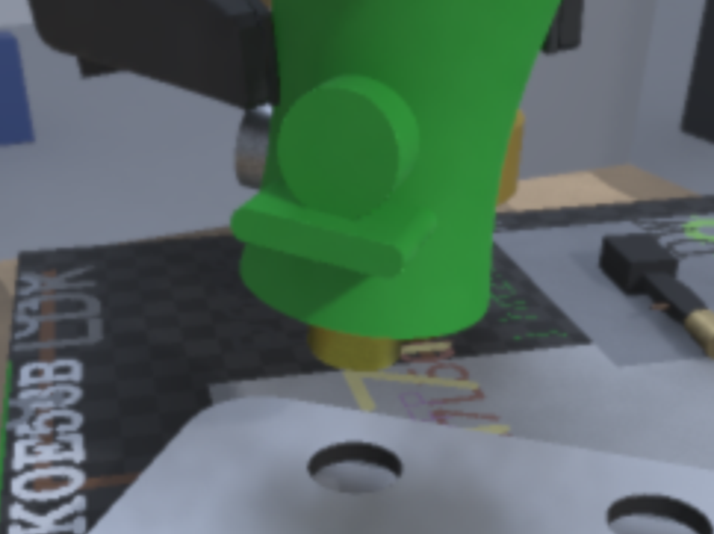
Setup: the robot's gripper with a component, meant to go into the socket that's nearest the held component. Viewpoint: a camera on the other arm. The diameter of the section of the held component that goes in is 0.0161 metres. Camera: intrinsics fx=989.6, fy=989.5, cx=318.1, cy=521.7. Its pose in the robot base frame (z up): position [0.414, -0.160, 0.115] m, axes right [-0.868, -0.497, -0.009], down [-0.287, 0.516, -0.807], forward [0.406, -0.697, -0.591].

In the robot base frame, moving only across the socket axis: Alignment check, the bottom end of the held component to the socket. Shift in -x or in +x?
-x

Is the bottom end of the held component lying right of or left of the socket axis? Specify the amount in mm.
left, 1 mm

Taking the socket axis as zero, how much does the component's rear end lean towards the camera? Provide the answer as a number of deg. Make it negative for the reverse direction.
1

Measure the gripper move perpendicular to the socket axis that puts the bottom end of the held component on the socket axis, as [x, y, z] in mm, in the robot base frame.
[-1.6, 1.8, 0.0]

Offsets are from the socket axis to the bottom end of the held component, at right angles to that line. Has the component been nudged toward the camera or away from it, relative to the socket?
Away from it

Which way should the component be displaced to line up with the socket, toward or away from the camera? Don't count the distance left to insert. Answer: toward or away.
toward

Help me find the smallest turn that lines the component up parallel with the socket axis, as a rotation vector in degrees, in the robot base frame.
[-3, 7, 0]

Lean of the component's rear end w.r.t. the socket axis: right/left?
right

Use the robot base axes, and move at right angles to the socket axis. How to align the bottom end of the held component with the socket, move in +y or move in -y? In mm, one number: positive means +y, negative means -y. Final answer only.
2

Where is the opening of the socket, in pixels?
(354, 466)

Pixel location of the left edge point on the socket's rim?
(309, 465)

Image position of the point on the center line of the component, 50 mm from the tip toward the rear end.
(405, 28)

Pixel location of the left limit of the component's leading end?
(308, 343)

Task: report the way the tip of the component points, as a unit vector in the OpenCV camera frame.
[-0.12, 0.79, 0.61]

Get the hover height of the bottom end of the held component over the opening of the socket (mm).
22 mm

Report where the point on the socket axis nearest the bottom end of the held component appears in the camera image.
(356, 355)

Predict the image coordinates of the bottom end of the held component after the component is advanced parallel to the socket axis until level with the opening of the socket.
(352, 459)
